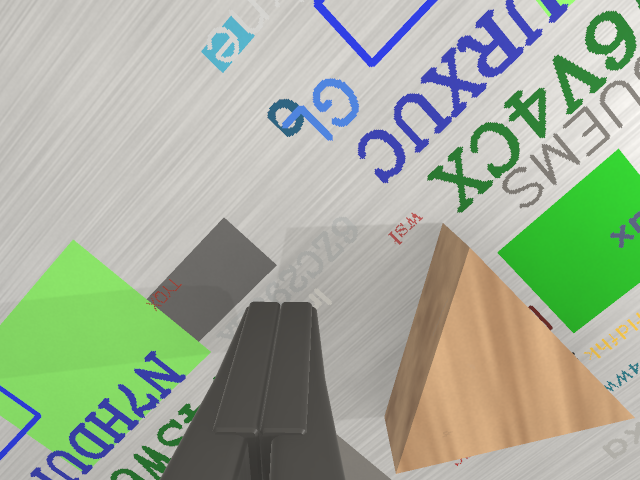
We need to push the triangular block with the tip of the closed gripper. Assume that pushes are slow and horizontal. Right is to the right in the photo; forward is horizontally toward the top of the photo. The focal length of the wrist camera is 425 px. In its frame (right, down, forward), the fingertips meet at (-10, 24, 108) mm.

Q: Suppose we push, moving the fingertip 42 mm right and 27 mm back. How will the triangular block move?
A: It slides, and turns counterclockwise by about 40° (seen from above).
